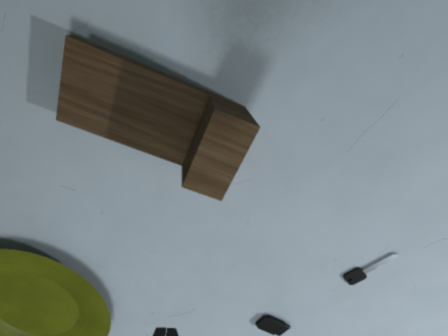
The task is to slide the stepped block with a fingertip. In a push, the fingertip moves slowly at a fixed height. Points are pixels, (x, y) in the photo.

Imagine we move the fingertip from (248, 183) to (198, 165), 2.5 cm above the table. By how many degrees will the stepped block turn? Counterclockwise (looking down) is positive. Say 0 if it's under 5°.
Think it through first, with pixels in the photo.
In the photo, it goes mostly left.
The center of mass is at (173, 125).
The push's line passes below the center of mass.
Pushing left, below the center of mass, turns it clockwise.
Answer: -11
